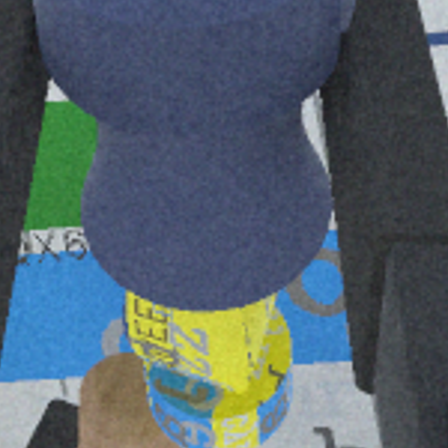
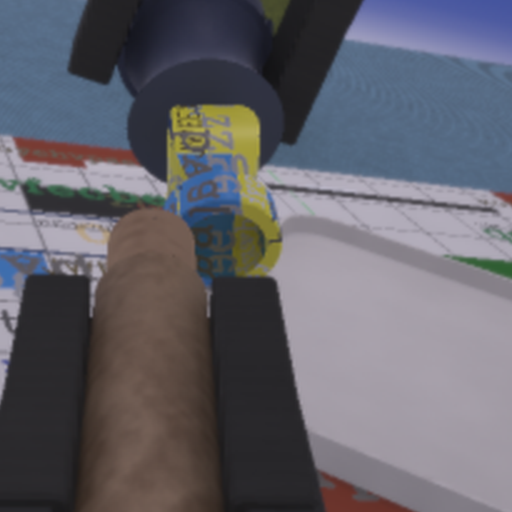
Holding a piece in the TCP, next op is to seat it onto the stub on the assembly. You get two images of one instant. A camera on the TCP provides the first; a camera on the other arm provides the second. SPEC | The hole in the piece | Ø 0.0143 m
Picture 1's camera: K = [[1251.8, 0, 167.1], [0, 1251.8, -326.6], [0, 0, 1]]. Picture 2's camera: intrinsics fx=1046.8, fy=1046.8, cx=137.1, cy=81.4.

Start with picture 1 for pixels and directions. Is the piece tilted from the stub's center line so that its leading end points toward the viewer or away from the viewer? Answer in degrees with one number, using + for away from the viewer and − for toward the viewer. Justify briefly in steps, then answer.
Leading end at (219, 383)
50 mm back along its center line: (199, 118)
If it were straight, that would be at (233, 87)
The difference has a component of 29.2 px toward the viewer
At about 5.72 px/mm, that's 29.2 / 5.72 = 5.1 mm
Its back end leans asin(5.1 / 50) = 6° that way, so its leading end points away from the viewer
So: 6
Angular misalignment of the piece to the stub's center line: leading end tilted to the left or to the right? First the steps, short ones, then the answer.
Leading end at (219, 383)
50 mm back along its center line: (199, 118)
If it were straight, that would be at (233, 87)
The difference has a component of 33.6 px to the left
At about 8.34 px/mm, that's 33.6 / 8.34 = 4.0 mm
Its back end leans asin(4.0 / 50) = 5° that way, so its leading end points to the right
So: right
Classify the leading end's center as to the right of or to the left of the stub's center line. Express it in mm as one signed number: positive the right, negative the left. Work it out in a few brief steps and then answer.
Leading end at (219, 383), stub at (129, 385)
Gap along the axis ≈ 2.4 mm
Pushed straight on, it lands at (219, 396)
Its miss has a component of 89.8 px to the right
Scale that way ≈ 7.26 px/mm
Offset = 89.8 / 7.26 = 12.4 mm
So: 12.4
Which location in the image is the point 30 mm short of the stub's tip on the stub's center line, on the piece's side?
(131, 218)
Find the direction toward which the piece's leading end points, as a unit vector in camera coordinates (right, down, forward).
[0.07, 0.89, 0.46]
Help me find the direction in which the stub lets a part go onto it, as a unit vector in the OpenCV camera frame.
[-0.02, 0.93, 0.37]
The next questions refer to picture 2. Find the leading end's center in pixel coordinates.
(223, 247)
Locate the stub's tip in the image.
(151, 239)
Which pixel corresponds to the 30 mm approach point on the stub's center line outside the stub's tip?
(151, 154)
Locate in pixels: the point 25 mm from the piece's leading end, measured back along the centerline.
(210, 161)
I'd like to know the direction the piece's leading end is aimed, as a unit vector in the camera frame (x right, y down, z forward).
[0.03, 0.51, -0.86]
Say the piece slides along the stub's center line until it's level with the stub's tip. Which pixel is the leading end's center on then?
(224, 255)
